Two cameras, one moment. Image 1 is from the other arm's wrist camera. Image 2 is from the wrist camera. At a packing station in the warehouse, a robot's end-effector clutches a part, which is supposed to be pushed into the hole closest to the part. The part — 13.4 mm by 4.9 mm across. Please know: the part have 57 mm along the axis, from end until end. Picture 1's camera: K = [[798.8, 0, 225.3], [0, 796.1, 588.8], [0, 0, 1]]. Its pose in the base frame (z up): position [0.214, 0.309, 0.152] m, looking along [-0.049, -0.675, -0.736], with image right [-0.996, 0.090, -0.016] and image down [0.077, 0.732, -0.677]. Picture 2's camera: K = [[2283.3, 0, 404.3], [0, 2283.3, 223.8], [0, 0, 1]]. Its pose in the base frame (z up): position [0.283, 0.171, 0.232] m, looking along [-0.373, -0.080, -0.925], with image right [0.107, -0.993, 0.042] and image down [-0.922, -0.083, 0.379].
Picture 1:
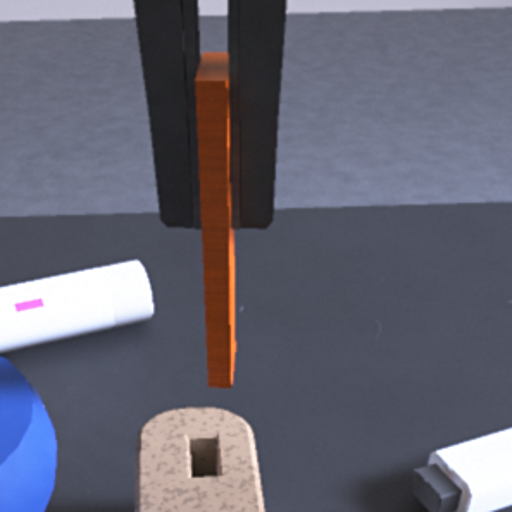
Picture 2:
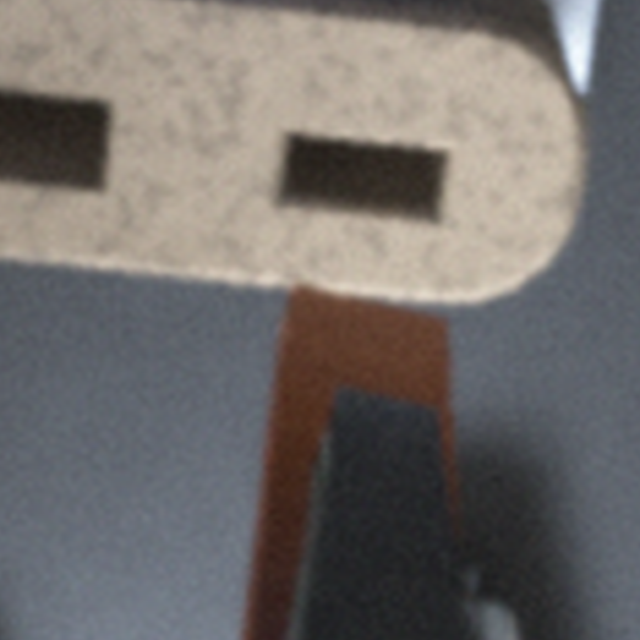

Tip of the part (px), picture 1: (221, 369)
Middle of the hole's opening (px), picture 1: (203, 454)
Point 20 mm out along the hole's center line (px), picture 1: (200, 381)
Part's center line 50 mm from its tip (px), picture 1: (215, 113)
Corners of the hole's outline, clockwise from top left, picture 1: (188, 436), (215, 434), (219, 474), (191, 475)
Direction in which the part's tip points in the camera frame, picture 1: [0.02, 0.64, 0.76]
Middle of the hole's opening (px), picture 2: (364, 175)
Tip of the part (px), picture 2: (363, 325)
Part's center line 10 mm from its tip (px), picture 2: (361, 376)
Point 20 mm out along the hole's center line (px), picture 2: (370, 260)
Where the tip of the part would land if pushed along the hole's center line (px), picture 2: (357, 222)
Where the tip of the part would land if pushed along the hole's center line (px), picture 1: (223, 453)
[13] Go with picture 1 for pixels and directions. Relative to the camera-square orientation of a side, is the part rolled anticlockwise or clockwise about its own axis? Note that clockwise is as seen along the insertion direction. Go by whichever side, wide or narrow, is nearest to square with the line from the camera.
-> Clockwise
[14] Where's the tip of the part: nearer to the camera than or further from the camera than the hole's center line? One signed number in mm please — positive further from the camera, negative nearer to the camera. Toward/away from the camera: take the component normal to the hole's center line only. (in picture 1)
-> 0.1
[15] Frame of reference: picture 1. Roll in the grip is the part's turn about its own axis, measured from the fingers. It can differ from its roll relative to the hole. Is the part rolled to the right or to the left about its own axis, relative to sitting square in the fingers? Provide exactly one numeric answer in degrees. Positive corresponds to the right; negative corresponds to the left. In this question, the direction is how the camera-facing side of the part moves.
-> 0.0
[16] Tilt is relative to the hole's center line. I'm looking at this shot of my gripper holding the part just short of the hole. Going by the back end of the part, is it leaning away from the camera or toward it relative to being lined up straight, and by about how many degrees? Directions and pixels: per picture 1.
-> Toward the camera, 2.5°
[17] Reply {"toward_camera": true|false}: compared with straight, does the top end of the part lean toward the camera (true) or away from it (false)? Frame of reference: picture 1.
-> {"toward_camera": true}
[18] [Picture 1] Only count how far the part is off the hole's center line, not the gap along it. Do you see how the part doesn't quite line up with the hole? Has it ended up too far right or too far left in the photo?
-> It's ended up too far right.
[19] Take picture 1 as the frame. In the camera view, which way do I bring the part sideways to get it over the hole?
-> To the left
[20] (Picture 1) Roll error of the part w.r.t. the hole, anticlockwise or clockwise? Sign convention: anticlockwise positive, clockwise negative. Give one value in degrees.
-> -7.3
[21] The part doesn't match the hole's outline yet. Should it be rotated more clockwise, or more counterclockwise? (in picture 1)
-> It should be rotated more counterclockwise.
